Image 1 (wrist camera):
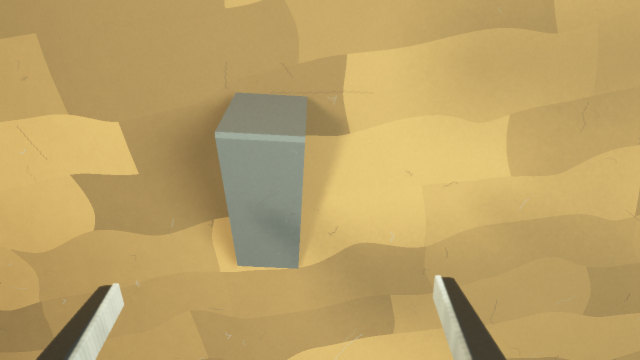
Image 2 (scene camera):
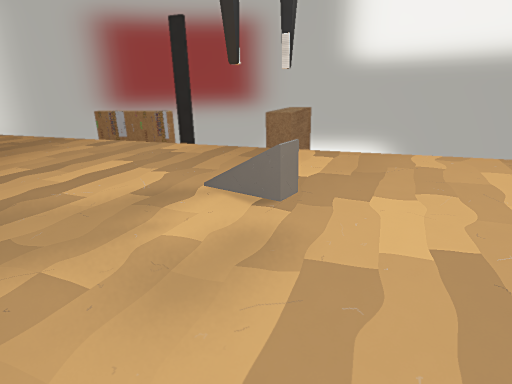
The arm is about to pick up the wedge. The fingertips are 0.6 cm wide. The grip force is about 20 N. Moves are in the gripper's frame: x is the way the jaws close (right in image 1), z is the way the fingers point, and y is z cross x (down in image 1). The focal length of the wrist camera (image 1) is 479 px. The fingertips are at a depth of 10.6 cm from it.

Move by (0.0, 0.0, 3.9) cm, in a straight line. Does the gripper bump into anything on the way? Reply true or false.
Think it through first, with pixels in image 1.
Path of the gripper's tip: (277, 289) to (286, 203)
Height above the table: 9.6 cm to 5.6 cm
Nothing is in the way.
Answer: false

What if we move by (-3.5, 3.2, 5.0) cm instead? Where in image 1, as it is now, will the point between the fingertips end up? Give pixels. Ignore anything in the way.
(191, 271)

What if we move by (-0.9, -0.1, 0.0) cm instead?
(237, 287)

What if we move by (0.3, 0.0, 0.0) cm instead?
(289, 289)

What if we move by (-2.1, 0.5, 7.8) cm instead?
(236, 166)

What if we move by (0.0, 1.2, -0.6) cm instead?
(279, 349)

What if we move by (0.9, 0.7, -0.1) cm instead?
(320, 316)

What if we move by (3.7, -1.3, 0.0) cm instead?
(450, 236)

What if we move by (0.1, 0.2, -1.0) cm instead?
(280, 330)
